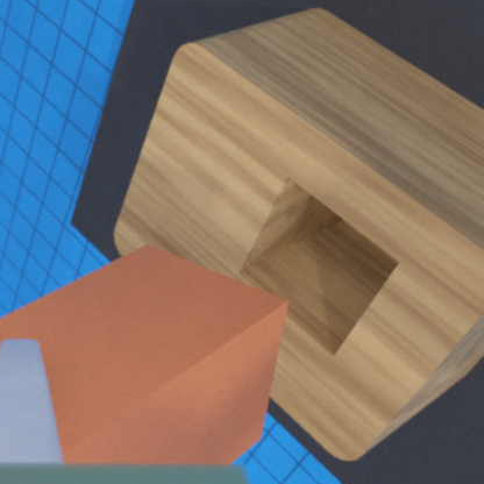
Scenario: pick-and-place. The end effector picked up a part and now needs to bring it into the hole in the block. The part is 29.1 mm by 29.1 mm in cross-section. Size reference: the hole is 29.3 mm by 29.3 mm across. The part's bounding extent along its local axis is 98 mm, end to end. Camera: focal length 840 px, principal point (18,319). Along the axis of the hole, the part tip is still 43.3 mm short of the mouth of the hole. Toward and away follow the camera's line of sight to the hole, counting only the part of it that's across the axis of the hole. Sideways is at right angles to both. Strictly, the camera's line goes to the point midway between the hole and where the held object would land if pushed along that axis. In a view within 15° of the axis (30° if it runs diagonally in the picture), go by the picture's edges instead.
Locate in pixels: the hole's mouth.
(311,268)

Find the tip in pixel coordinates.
(203,340)

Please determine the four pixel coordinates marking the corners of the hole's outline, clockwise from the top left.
(288,176), (399,262), (333,356), (238,273)

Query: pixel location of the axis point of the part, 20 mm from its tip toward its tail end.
(135,385)

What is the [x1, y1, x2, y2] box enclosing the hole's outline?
[238, 176, 399, 356]

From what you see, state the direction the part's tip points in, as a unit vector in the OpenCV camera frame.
[0.71, -0.36, 0.60]

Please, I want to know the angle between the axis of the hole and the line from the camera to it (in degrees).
41

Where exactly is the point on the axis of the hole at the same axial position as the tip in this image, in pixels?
(175,342)

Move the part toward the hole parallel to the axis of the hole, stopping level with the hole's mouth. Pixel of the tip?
(341,264)

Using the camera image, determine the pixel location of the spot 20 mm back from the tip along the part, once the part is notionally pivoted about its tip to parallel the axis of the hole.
(125,384)

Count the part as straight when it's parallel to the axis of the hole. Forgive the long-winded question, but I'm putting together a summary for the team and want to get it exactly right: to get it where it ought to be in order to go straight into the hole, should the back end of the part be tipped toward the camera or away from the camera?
Away

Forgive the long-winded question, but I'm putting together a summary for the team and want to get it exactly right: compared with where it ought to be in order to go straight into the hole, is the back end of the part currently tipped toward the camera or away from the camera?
Toward

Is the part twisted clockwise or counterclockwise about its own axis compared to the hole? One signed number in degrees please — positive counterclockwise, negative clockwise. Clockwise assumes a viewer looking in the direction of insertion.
18

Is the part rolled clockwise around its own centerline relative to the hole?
No

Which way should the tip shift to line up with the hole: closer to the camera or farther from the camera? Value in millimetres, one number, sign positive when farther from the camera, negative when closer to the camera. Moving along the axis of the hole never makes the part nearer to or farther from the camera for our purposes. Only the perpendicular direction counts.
7.4

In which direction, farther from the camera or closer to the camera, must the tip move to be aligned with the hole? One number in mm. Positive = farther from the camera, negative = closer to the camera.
7.4

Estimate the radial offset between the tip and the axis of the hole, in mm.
7.7
